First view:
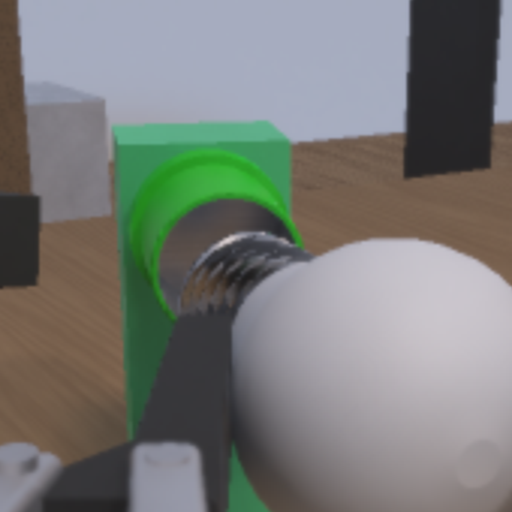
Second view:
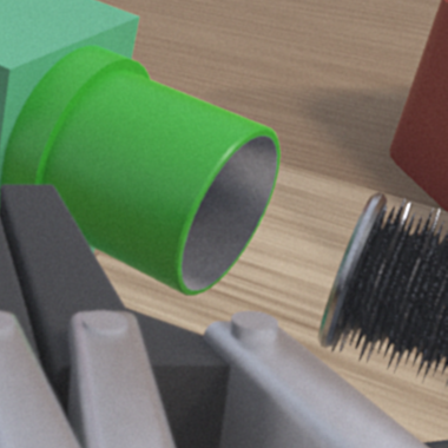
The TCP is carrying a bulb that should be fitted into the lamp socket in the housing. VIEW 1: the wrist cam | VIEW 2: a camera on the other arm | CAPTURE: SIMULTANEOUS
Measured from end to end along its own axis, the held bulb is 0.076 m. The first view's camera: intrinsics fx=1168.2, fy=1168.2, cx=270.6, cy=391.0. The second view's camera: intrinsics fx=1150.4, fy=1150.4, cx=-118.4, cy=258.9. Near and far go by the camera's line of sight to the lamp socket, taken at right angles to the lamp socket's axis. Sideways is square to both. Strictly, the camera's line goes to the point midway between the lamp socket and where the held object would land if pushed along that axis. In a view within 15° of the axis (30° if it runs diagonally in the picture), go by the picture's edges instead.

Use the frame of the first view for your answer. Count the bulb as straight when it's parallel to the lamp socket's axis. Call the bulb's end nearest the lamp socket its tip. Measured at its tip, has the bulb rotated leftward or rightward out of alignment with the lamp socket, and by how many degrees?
Leftward, 11.7°
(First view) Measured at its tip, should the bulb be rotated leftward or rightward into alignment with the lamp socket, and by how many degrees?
Rightward, 11.7°
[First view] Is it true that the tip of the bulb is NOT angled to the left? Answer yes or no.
no
